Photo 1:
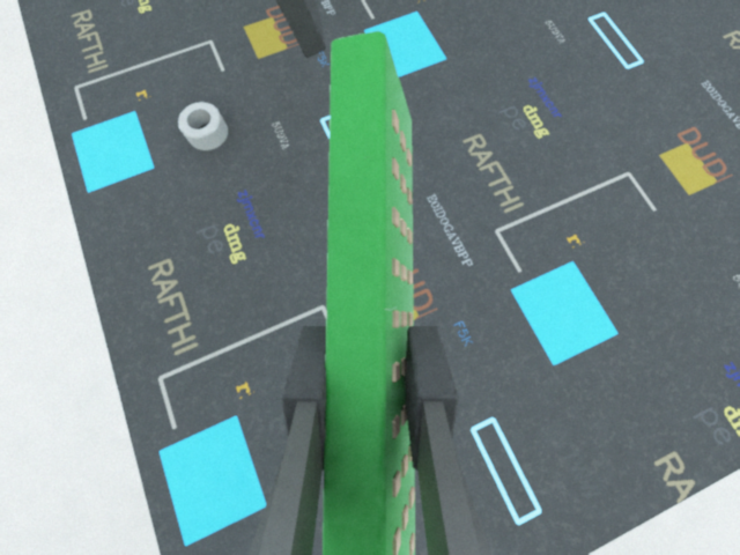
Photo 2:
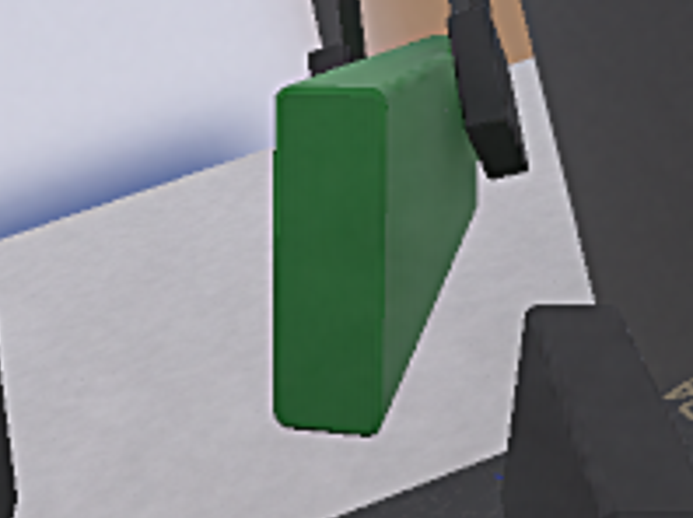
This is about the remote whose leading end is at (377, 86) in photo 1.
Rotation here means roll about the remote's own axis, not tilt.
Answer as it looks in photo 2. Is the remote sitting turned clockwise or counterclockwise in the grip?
Clockwise

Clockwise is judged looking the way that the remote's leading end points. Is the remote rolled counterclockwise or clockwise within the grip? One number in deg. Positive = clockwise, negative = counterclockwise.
-15

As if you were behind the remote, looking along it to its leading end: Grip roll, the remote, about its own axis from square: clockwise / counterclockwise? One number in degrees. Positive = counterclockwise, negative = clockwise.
+15

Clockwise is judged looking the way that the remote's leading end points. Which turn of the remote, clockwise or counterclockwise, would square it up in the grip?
Clockwise
